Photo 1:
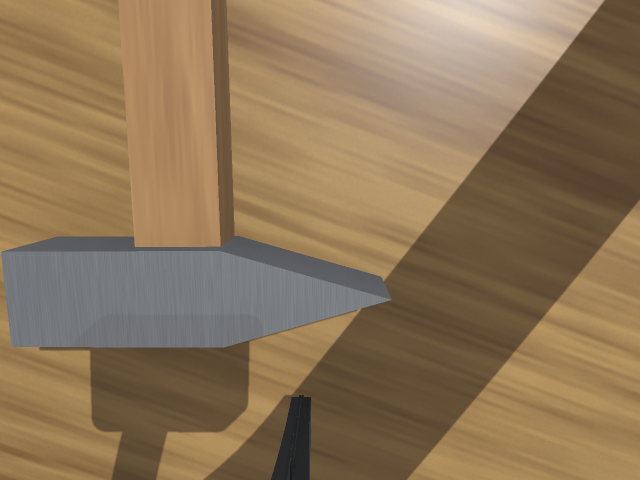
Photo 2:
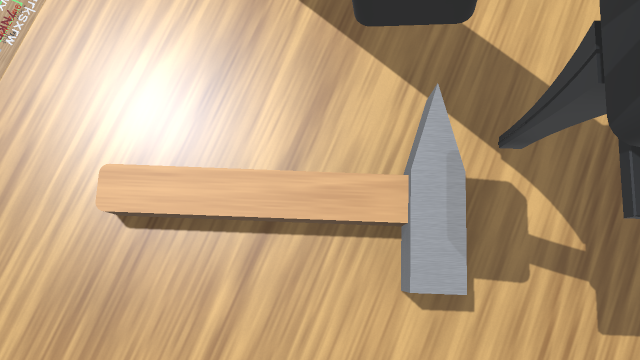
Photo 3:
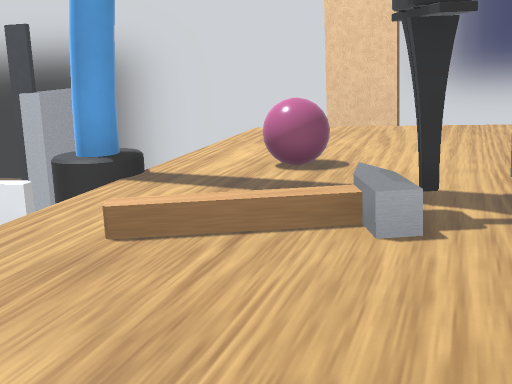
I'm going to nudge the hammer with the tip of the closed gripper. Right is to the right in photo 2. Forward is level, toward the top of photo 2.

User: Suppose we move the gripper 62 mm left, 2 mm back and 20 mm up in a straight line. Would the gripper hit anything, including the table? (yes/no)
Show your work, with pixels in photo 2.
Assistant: Path of the gripper's tip: [508, 143] to [403, 137]
Height above the table: 9 mm to 29 mm
After 31 mm, a finger hits the hammer at [454, 142].
Answer: yes
